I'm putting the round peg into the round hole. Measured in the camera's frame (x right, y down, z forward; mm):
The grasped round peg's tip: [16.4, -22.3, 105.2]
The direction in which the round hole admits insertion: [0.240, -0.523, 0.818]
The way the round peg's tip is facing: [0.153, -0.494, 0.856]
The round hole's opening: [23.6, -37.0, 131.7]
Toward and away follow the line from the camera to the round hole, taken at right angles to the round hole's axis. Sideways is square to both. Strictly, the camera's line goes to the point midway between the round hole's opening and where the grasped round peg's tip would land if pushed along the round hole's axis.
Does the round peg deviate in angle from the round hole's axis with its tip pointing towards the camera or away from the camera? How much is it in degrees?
away, 4 degrees
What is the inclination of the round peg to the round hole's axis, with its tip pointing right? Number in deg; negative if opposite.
-4
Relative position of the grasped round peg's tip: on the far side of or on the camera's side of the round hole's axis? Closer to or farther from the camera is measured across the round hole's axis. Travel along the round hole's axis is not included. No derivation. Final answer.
camera's side
